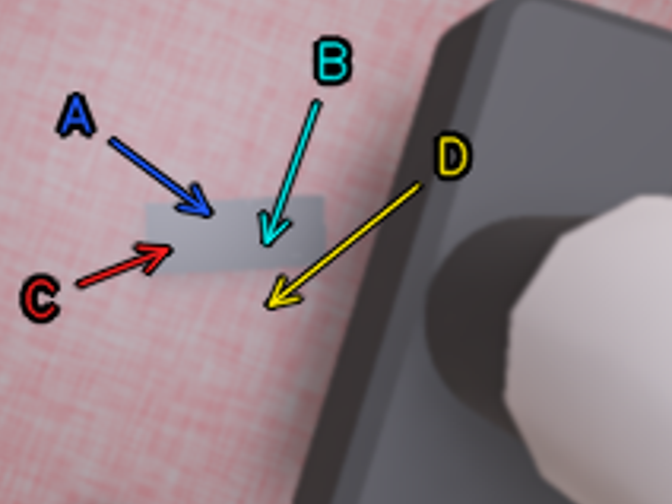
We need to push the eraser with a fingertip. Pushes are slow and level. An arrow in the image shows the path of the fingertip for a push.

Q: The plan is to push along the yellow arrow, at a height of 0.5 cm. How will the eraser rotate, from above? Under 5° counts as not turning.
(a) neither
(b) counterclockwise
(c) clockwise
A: c

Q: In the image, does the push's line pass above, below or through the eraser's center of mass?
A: Below it

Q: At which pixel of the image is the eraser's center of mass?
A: [234, 234]

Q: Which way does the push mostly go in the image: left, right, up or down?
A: left
